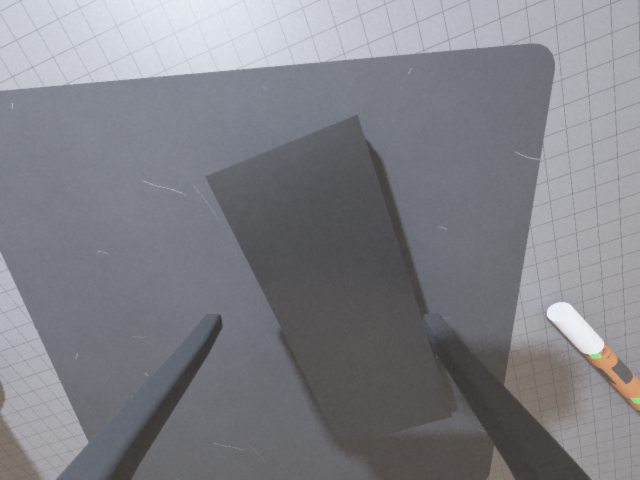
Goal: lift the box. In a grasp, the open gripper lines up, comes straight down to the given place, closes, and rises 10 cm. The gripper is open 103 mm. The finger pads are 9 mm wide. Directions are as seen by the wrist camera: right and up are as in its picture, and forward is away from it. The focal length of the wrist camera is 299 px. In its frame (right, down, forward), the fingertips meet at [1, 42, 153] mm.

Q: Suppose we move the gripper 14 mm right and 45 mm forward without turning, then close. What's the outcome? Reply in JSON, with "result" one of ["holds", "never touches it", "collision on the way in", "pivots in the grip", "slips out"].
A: {"result": "holds"}

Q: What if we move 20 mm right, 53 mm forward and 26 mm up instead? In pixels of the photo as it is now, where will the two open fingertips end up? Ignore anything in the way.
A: [276, 262] and [425, 262]

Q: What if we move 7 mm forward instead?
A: [226, 318] and [418, 318]

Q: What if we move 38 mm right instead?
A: [295, 321] and [495, 321]

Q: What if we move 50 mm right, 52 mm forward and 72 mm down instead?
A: [319, 405] and [469, 405]

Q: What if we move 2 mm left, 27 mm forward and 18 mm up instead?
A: [234, 279] and [404, 279]

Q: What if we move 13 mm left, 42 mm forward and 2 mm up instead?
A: [223, 300] and [380, 300]

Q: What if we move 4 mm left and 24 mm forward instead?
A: [228, 310] and [402, 310]

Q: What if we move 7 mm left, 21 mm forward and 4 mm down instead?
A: [222, 318] and [399, 317]
